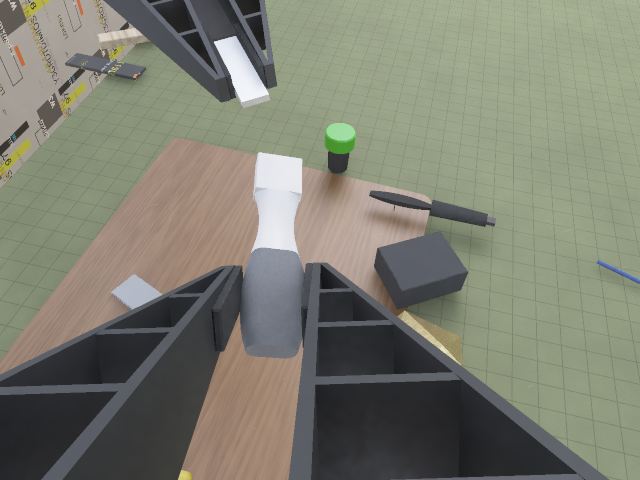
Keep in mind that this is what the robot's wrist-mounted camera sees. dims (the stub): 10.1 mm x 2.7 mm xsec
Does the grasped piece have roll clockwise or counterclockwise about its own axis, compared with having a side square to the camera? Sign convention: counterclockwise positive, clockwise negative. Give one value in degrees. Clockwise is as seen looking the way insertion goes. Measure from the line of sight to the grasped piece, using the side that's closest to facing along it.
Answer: -8
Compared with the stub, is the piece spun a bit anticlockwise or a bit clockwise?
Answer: clockwise
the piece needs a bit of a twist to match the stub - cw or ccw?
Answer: ccw
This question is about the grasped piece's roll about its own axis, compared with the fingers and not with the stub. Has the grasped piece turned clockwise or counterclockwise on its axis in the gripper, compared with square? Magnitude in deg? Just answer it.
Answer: 15° clockwise
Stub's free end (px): (256, 101)
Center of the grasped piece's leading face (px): (278, 162)
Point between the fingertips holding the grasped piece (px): (275, 281)
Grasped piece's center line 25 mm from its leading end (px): (276, 224)
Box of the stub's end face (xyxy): [241, 94, 269, 108]
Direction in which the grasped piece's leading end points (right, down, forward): [-0.03, -0.81, 0.58]
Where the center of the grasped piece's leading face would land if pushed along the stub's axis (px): (249, 105)
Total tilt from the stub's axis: 21°
